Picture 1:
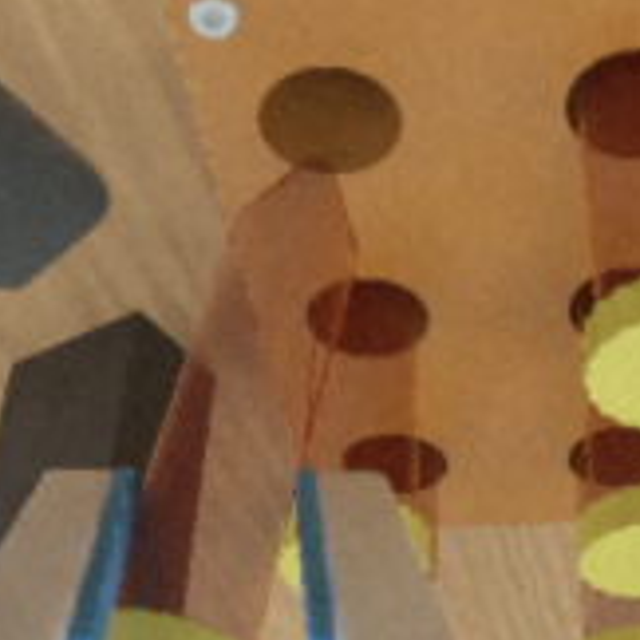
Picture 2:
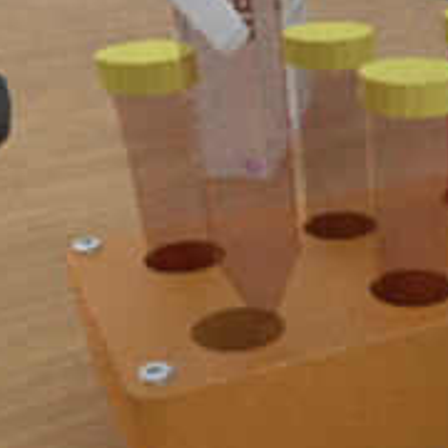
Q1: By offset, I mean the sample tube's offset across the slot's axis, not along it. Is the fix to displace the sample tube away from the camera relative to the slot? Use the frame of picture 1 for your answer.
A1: No
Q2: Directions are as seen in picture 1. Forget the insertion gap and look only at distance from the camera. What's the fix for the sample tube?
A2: Move it toward the camera.
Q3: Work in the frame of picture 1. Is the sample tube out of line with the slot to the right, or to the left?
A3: left
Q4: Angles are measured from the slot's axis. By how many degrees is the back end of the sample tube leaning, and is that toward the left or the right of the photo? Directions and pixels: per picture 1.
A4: 8.1°, toward the left.
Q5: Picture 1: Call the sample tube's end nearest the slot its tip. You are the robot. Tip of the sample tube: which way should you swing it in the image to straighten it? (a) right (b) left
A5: b
